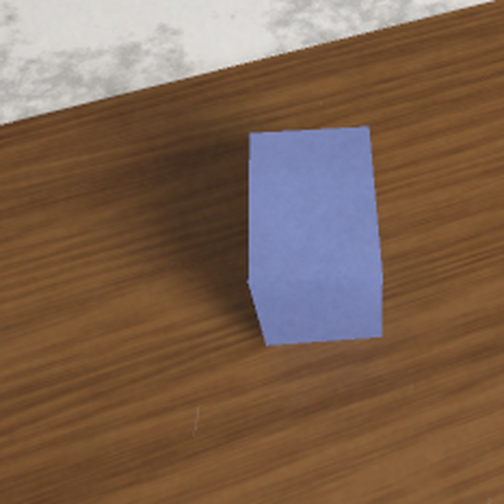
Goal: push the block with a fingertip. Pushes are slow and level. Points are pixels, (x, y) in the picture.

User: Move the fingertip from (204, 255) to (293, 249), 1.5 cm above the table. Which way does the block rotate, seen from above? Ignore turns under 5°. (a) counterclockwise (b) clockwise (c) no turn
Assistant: c

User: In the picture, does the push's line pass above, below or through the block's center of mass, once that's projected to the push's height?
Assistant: Through it

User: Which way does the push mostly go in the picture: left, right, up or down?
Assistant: right
